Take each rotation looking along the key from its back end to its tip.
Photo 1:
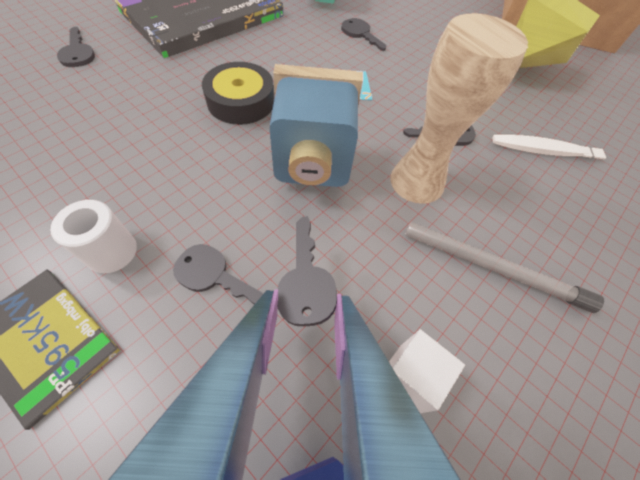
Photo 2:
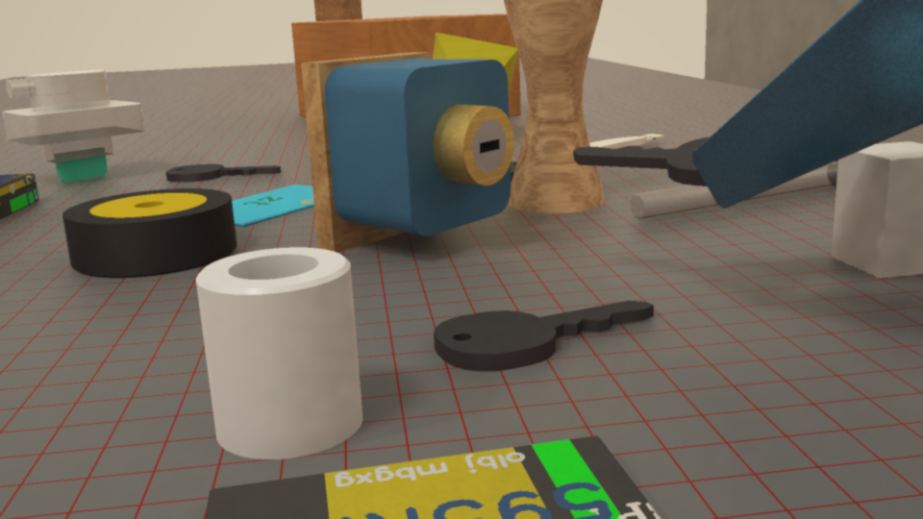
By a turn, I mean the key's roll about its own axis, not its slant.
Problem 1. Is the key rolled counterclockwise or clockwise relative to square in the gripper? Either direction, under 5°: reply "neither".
Counterclockwise
